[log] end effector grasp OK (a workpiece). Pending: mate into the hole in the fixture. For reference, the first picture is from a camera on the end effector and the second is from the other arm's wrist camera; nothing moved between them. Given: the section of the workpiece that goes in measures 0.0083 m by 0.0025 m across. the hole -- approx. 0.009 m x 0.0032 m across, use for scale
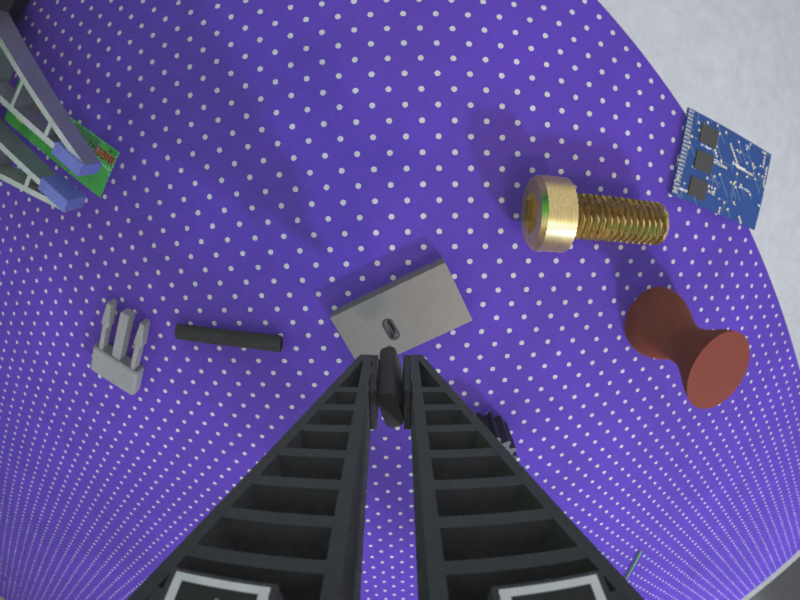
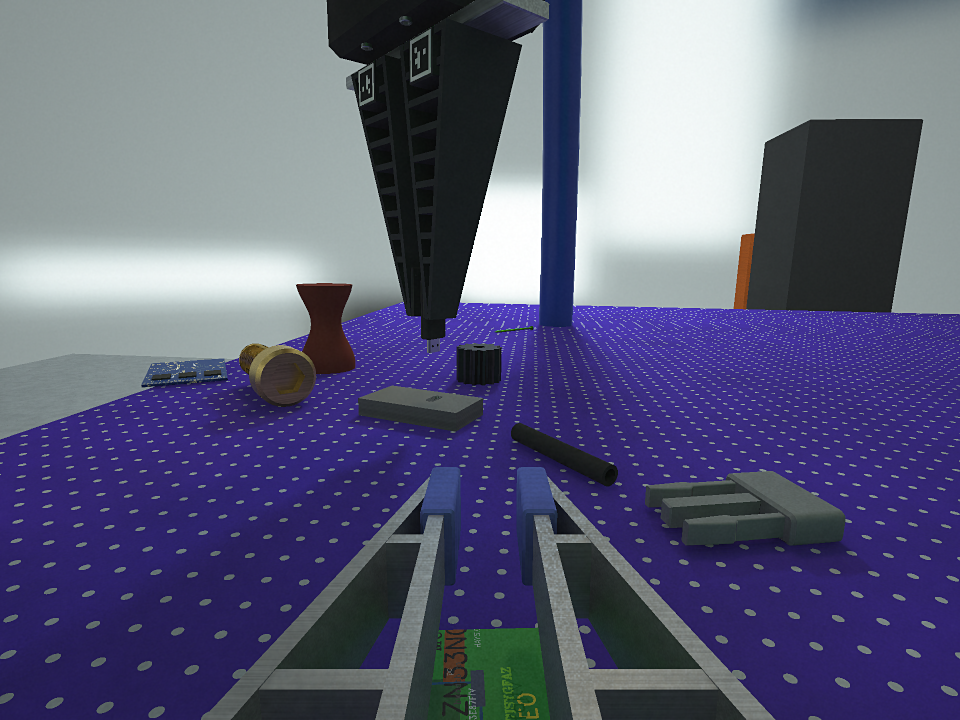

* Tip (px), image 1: (391, 353)
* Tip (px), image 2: (433, 352)
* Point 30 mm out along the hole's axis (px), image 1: (390, 361)

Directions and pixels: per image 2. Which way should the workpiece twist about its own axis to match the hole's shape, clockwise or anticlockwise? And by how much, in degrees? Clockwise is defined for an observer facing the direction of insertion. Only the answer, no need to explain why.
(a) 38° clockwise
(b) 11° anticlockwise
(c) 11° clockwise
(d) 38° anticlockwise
b
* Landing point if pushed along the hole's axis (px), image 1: (392, 329)

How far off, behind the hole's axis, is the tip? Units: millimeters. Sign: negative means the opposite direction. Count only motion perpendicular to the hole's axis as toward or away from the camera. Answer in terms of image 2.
1
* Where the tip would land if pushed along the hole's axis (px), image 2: (433, 398)
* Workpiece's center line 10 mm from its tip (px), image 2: (433, 331)
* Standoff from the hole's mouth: 24 mm
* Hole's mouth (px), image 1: (390, 329)
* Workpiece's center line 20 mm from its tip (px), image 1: (391, 379)
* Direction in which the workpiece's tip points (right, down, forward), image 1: [-0.01, -0.34, 0.94]
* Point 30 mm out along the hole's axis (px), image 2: (433, 339)
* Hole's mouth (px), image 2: (434, 398)

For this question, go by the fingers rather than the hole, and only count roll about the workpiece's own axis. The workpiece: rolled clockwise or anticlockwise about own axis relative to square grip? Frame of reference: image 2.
Anticlockwise
